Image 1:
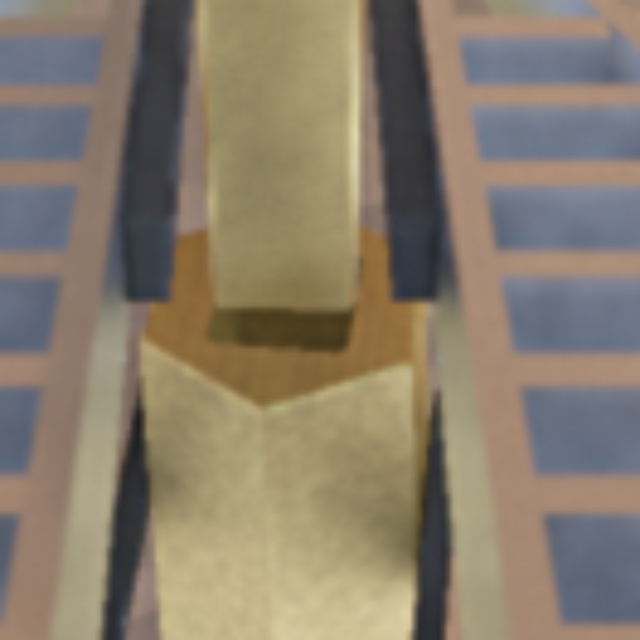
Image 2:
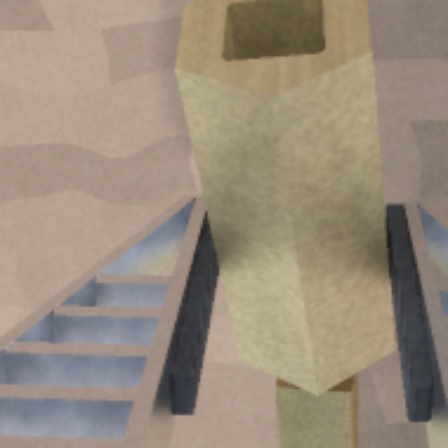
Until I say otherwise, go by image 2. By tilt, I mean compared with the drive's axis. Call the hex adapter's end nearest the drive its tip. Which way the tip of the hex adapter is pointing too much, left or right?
It points too much to the right.

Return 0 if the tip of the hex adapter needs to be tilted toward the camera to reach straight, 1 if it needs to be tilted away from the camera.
0

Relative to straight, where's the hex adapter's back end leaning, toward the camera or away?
It's leaning toward the camera.

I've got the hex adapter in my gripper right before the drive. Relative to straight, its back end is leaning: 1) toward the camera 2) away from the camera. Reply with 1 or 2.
1

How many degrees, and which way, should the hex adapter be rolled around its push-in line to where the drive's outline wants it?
7° clockwise.
